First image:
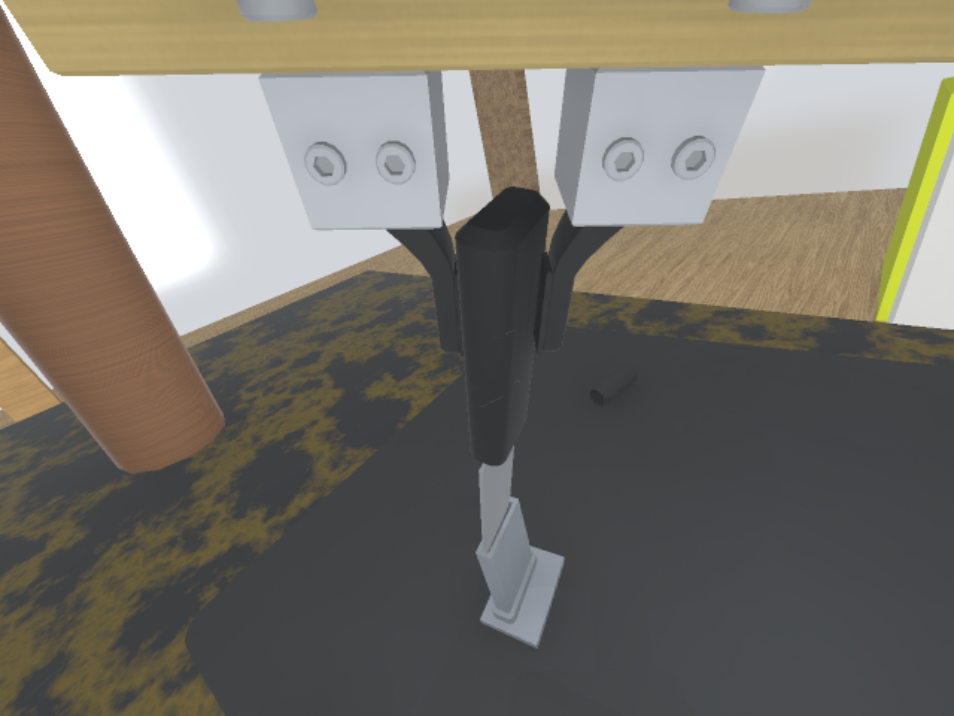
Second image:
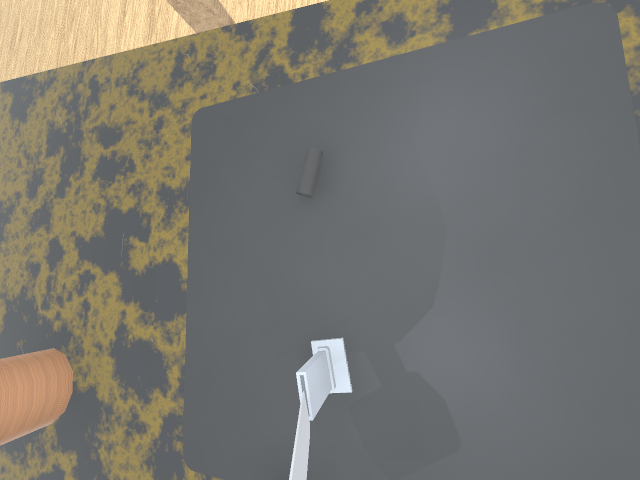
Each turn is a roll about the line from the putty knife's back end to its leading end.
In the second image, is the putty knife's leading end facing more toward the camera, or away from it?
away
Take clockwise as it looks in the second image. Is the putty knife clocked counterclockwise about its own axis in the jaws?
no
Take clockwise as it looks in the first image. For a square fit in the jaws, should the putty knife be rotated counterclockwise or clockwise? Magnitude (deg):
counterclockwise, 27°
